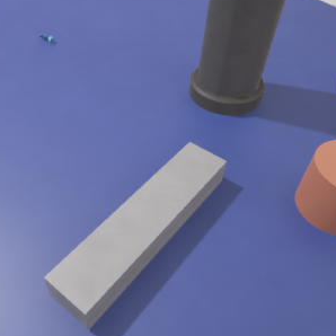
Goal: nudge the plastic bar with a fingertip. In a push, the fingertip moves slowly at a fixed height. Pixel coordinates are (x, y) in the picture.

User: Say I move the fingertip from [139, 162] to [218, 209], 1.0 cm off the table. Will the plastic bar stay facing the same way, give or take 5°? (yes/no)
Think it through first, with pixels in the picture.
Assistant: In the picture, it goes mostly right.
The center of mass is at [146, 221].
The push's line passes above the center of mass.
Pushing right, above the center of mass, turns it clockwise.
Answer: no
